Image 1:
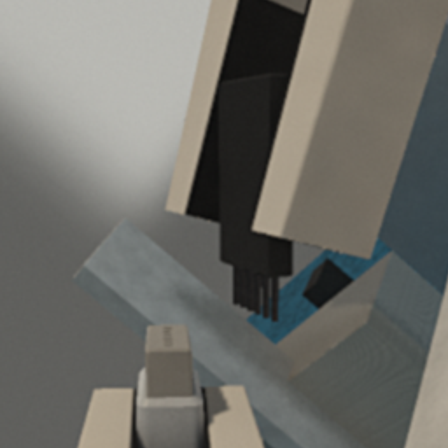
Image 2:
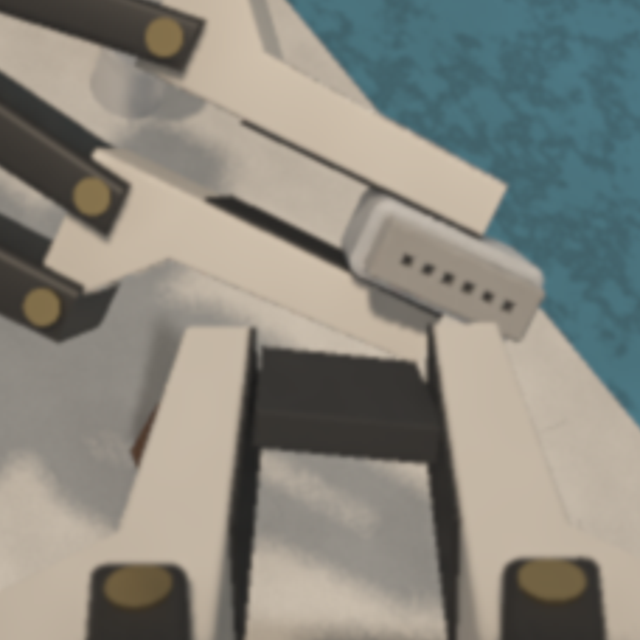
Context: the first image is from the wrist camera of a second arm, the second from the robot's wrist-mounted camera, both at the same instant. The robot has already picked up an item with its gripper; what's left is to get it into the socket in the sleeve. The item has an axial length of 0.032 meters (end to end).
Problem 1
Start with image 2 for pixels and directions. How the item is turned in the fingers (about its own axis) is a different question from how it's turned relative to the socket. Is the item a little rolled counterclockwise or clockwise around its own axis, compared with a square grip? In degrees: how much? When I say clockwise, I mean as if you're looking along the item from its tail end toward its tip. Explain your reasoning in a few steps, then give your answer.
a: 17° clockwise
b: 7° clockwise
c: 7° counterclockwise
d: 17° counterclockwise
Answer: Across its tip, its midline runs from (273, 349) to (396, 362)
Square in the fingers, that would run from (273, 357) to (396, 354)
So it's rolled about 7° clockwise
So: b
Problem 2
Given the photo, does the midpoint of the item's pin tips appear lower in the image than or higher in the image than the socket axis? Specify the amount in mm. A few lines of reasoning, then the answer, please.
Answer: Tip at (335, 355), socket at (458, 284)
Gap along the axis ≈ 5.0 mm
Pushed straight in, it lands at (331, 345)
Its miss has a component of 59.1 px down in the image
Scale that way ≈ 8.68 px/mm
Offset = 59.1 / 8.68 = 6.8 mm
So: Lower, 6.8 mm
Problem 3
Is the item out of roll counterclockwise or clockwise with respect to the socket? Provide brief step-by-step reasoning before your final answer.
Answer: Across its tip, its midline runs from (273, 349) to (396, 362)
Matched to the socket, that would run from (279, 330) to (390, 381)
So it's rolled about 19° counterclockwise
So: Counterclockwise
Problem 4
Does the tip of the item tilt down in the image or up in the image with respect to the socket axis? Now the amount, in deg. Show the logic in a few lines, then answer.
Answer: Tip at (335, 355)
30 mm back along its center line: (346, 432)
If it were straight, that would be at (358, 438)
The difference has a component of 5.9 px up in the image
At about 11.07 px/mm, that's 5.9 / 11.07 = 0.5 mm
Its tail end leans asin(0.5 / 30) = 1° that way, so its tip points down in the image
So: Down, 1°
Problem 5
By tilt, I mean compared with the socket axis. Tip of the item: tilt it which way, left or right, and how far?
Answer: 2° to the left
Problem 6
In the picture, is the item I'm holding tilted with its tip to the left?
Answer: No
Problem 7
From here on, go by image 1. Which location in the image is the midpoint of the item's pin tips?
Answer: (254, 312)
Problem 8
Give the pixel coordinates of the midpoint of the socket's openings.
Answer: (168, 335)
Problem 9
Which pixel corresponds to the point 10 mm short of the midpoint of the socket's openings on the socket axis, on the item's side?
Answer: (166, 271)
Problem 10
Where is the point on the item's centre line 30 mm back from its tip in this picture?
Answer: (254, 92)
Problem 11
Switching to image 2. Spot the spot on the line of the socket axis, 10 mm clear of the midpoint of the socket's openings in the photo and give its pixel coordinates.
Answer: (473, 301)
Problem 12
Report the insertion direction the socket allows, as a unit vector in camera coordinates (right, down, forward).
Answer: [-0.07, -0.16, 0.98]
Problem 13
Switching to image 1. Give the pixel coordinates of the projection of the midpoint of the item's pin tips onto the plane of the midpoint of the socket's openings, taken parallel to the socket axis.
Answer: (254, 347)
